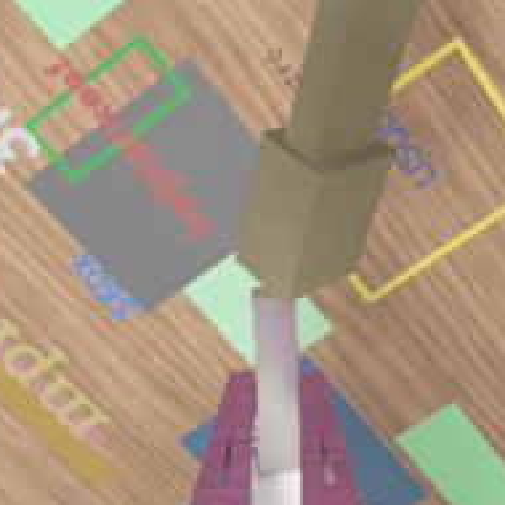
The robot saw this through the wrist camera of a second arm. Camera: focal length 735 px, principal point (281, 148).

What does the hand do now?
Tilt the gripped part's rear end 13 degrees to the left and 4 degrees further from the camera, pivoting on its leading end. Roll it 38 degrees clockwise, as seen from its rear end. Shift the gripped part 3.1 mm to the left and 0.5 mm further from the camera. Then guide it straight on.
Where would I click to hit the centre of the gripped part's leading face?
(295, 266)
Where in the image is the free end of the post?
(274, 292)
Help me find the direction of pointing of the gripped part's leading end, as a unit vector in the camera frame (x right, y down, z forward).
[-0.21, 0.85, 0.47]
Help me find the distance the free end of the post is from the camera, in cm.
10.5 cm
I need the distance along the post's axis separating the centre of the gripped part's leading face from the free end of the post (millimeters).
4.6
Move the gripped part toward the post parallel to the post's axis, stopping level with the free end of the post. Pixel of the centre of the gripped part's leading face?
(295, 293)
